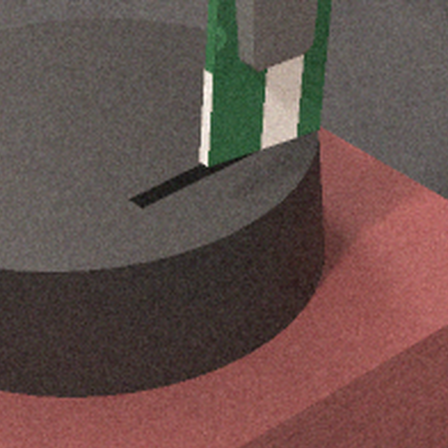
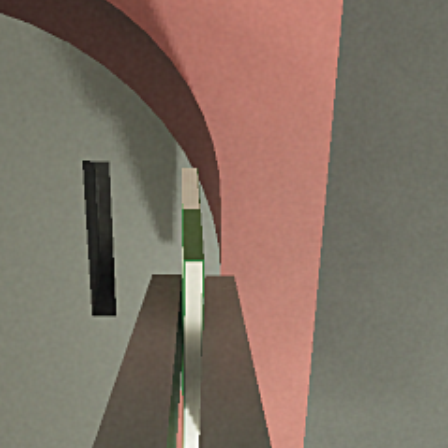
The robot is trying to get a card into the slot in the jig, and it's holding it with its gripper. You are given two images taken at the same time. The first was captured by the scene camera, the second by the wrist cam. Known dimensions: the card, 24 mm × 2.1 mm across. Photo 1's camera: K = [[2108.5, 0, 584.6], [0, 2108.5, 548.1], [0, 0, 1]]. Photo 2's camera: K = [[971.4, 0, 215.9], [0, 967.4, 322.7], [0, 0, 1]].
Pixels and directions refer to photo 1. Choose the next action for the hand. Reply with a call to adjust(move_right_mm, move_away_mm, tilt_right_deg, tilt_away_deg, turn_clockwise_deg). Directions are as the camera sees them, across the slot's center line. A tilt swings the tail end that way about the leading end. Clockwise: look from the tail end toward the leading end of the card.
adjust(-11.2, 8.1, -8, -3, 0)
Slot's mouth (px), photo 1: (195, 174)
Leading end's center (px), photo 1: (260, 146)
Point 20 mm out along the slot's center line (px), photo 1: (184, 69)
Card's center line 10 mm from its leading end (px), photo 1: (265, 91)
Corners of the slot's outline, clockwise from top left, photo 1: (127, 199), (246, 142), (260, 150), (142, 208)
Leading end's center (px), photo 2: (189, 254)
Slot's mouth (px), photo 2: (100, 242)
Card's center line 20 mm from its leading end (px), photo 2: (191, 317)
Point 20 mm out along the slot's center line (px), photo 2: (83, 317)
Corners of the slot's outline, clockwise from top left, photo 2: (82, 160), (109, 161), (116, 316), (92, 315)
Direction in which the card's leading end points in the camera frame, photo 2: [-0.04, -0.43, 0.90]
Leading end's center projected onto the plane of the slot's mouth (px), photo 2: (191, 220)
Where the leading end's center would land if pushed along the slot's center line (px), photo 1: (264, 197)
